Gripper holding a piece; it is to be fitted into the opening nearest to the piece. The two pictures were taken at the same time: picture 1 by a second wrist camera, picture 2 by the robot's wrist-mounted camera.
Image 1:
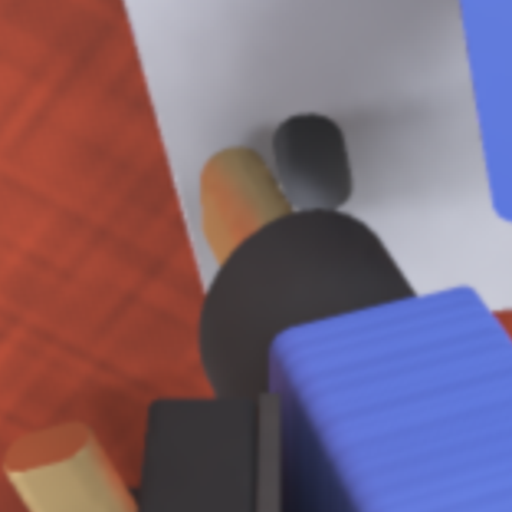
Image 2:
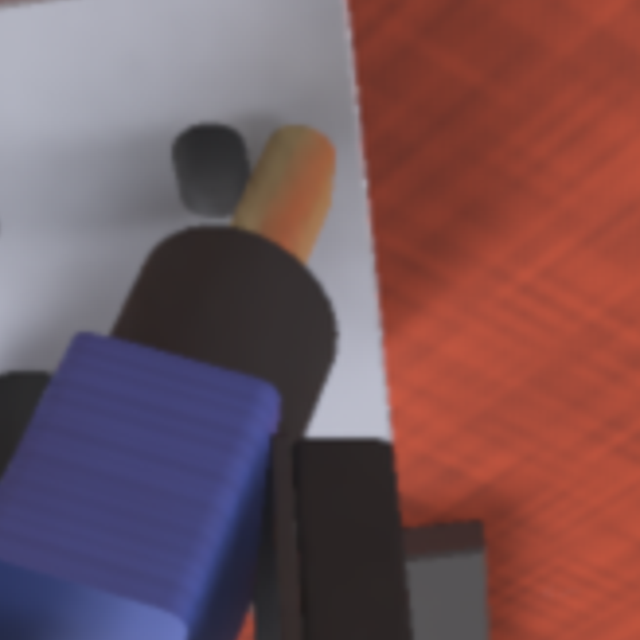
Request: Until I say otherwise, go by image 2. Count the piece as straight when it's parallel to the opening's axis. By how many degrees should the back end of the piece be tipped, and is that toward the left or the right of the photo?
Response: 20.3°, toward the right.
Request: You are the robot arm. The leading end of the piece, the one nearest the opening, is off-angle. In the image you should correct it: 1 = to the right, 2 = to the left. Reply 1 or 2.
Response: 2
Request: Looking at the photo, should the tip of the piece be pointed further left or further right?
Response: It should be pointed further left.
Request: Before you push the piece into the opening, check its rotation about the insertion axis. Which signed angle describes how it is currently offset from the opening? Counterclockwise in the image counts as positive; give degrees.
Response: -10.5°
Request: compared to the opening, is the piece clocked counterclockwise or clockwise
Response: clockwise
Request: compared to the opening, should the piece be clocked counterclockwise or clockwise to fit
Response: counterclockwise
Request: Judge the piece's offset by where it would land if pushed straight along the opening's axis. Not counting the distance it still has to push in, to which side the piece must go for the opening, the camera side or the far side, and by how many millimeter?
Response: To the far side, 1 mm.
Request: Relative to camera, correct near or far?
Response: Far
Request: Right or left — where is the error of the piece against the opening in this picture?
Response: Right
